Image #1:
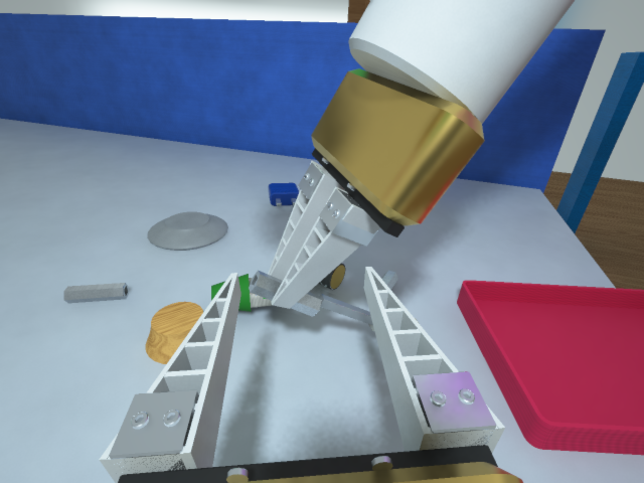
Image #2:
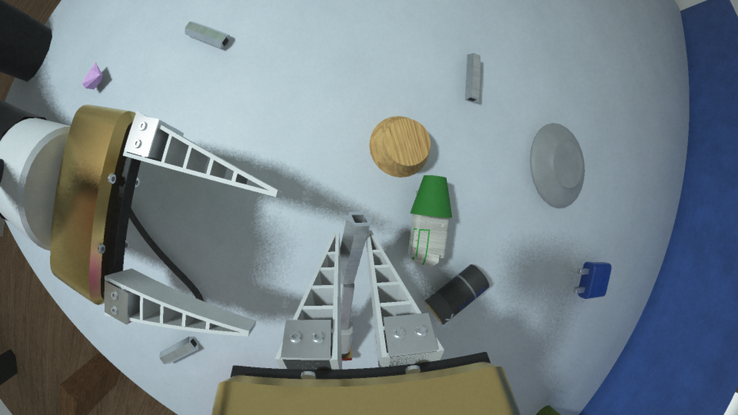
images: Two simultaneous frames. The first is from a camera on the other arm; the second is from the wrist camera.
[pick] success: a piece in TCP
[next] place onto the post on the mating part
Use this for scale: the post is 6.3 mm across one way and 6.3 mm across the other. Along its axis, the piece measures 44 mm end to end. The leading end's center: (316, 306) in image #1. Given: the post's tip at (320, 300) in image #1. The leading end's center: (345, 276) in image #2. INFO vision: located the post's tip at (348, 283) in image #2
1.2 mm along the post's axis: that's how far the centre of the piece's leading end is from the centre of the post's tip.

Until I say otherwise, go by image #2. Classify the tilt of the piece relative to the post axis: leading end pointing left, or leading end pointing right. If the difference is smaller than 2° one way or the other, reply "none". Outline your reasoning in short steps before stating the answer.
Leading end at (345, 276)
30 mm back along its center line: (354, 239)
If it were straight, that would be at (349, 239)
The difference has a component of 4.9 px right
At about 1.86 px/mm, that's 4.9 / 1.86 = 2.6 mm
Its back end leans asin(2.6 / 30) = 5° that way, so its leading end points left
Answer: Left
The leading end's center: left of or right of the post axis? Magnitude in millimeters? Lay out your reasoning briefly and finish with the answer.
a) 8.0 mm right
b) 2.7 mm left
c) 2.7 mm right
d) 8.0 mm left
Leading end at (345, 276), post at (348, 283)
Gap along the axis ≈ 1.2 mm
Pushed straight on, it lands at (345, 278)
Its miss has a component of 4.4 px left
Scale that way ≈ 1.66 px/mm
Offset = 4.4 / 1.66 = 2.7 mm
Answer: b
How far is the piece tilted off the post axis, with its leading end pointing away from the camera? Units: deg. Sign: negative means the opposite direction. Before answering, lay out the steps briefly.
If it were straight, the piece would be seen about 43° from end-on
It's seen about 43° from end-on
Its back end leans 43 - 43 = 0°
Answer: 0
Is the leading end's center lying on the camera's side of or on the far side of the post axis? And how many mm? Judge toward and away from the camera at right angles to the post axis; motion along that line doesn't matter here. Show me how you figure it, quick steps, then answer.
Image #2: leading end at (345, 276), post at (348, 283)
Image #1: leading end at (316, 306), post at (320, 300)
Let g be the gap along the axis, d the offset away from image #2's camera, and s the offset to the right in image #2
s ≈ -2.7 mm
In image #2 it looks 3.6 mm out along the axis: 0.66 g + 0.75 d + 0.01 s = 3.6
In image #1 it looks 4.6 mm across the axis (down is positive): 0.8 d - 0.6 s = 4.6
Solving: g = 1.3 mm, d = 3.7 mm
Answer: Far side, 3.7 mm
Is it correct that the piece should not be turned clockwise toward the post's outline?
No
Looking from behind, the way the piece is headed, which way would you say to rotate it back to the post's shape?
Clockwise.
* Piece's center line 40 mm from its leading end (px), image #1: (260, 283)
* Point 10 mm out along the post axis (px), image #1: (307, 295)
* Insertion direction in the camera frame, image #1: [0.80, 0.37, 0.47]
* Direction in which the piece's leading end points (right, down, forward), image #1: [0.82, 0.41, 0.40]
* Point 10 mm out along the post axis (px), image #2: (350, 271)
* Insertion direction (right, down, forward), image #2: [-0.13, 0.83, 0.54]
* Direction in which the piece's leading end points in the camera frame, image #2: [-0.22, 0.82, 0.53]
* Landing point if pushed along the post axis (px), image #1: (317, 306)
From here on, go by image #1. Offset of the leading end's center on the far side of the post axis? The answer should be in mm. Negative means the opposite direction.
0.2
